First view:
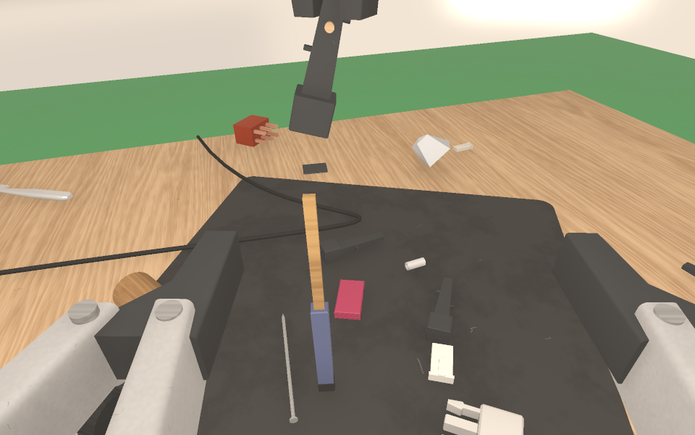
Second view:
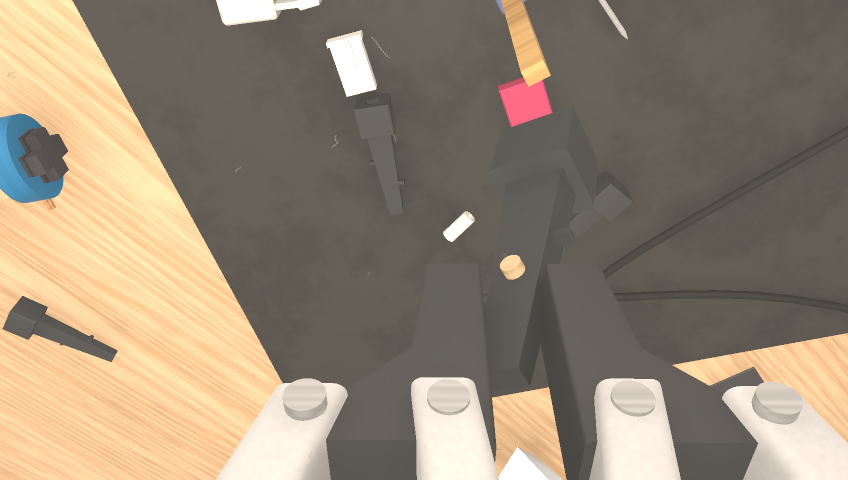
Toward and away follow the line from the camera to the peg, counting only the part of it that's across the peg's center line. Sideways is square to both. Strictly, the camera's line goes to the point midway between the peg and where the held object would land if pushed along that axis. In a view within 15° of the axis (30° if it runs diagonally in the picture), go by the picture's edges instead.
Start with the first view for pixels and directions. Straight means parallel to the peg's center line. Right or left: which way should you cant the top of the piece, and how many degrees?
Left, 15 degrees
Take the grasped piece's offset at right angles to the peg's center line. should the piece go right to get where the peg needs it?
no
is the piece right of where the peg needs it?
yes
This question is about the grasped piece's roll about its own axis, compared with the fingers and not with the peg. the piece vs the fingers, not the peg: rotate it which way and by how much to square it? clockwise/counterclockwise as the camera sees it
clockwise, 30°
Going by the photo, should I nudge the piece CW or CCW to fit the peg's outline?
Nudge it 2° CCW.
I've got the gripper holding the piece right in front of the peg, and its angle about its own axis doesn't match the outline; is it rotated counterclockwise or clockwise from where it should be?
It's rotated 2° clockwise from where it should be.
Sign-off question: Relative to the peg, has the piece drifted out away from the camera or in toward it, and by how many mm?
Out away from the camera, 2.9 mm
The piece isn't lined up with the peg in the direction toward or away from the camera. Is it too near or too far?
Too far
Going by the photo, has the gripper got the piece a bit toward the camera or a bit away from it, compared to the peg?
A bit away from the camera, 2.9 mm.
